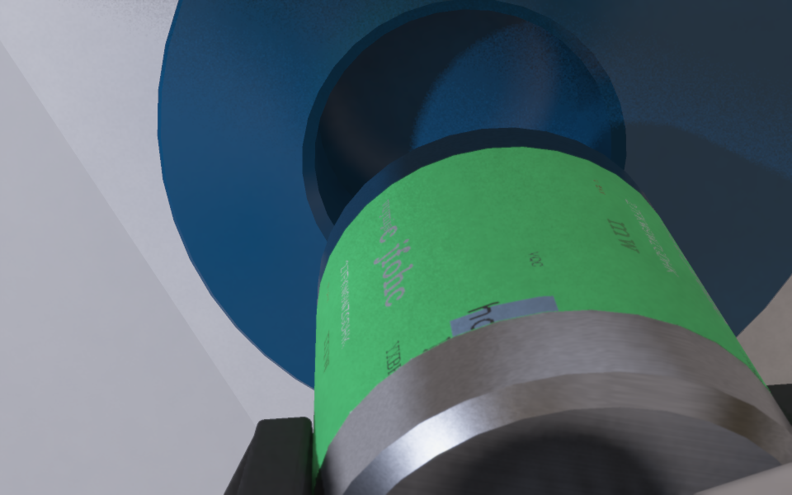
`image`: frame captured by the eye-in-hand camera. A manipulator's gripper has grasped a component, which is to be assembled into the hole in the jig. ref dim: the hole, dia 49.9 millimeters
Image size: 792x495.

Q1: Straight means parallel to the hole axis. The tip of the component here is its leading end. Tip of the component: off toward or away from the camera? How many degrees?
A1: Toward, 4.7°

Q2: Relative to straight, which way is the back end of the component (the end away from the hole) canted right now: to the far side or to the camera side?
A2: Far side

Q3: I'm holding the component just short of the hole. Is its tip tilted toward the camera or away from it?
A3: Toward the camera.

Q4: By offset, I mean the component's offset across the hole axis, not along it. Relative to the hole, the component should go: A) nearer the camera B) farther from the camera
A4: A

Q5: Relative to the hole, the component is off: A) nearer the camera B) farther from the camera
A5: B

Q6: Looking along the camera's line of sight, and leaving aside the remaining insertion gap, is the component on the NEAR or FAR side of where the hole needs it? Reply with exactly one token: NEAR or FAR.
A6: FAR
